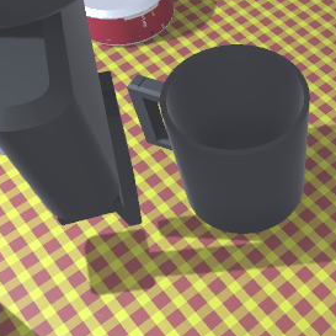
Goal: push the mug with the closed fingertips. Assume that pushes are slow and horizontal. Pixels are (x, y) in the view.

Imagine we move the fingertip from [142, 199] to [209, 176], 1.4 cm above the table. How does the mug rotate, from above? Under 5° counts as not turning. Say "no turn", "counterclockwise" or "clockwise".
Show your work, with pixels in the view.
In the view, it goes mostly right.
The center of mass is at [233, 147]. Projected to the push's height, it's at [236, 167].
The push's line passes through the center of mass.
Pushing right, through the center of mass, slides it with almost no turn.
Answer: no turn
